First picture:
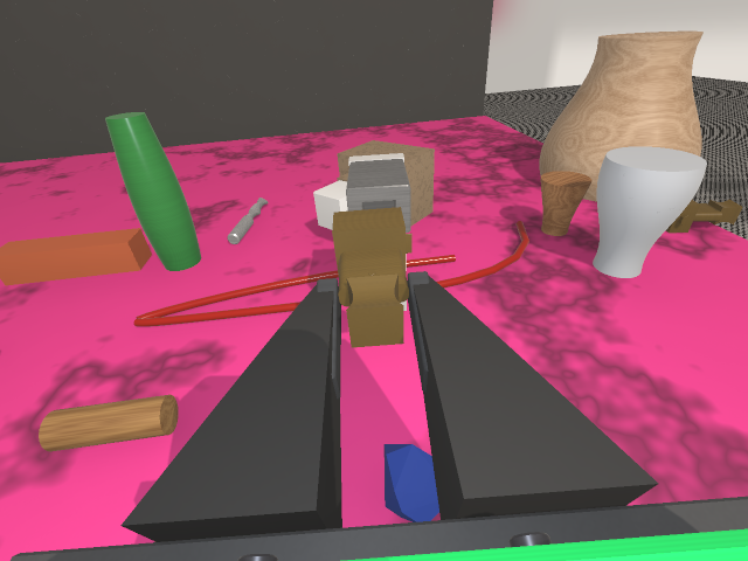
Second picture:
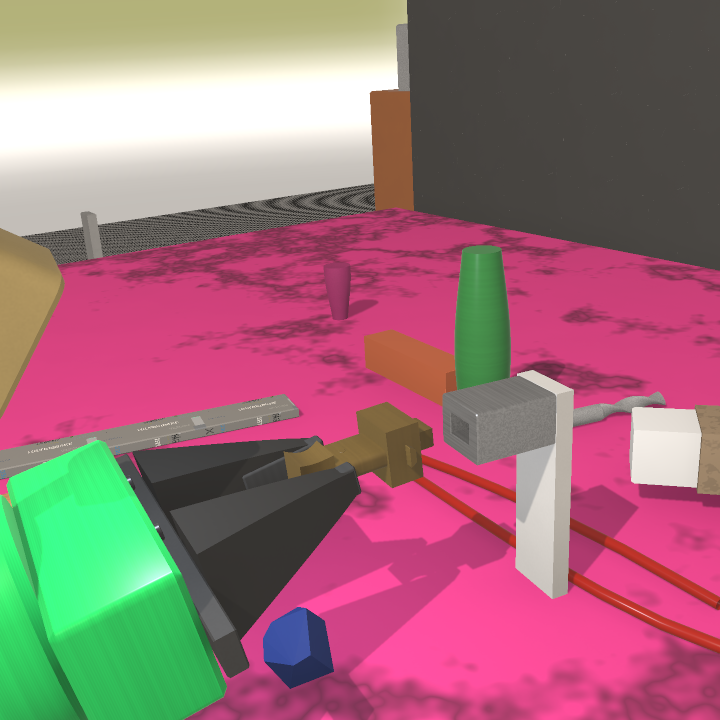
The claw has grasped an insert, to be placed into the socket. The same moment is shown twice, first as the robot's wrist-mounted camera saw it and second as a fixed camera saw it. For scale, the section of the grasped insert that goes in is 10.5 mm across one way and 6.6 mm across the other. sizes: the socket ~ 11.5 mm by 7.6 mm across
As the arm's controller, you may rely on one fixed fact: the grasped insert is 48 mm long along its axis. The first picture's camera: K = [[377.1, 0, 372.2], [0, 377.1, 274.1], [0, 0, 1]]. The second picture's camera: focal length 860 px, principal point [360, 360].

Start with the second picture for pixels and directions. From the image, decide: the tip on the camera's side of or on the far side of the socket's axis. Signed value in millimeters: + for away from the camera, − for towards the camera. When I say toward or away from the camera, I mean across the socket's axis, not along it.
+3
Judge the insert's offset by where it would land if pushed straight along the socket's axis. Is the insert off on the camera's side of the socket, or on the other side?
the other side
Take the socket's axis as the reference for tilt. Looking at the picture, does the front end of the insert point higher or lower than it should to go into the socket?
higher
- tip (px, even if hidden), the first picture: [368, 225]
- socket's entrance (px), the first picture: [379, 211]
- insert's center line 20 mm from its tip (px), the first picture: [371, 259]
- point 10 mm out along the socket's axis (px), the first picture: [380, 223]
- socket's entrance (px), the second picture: [459, 428]
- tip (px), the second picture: [425, 431]
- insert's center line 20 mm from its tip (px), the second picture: [372, 449]
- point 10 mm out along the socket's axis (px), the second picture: [433, 435]
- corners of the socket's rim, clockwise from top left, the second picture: [450, 412], [468, 424], [468, 445], [450, 433]
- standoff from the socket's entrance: 11 mm
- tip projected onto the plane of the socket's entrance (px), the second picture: [453, 424]
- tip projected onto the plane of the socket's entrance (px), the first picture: [368, 212]
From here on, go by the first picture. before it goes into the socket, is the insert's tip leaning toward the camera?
yes
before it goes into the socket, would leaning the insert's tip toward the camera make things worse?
yes
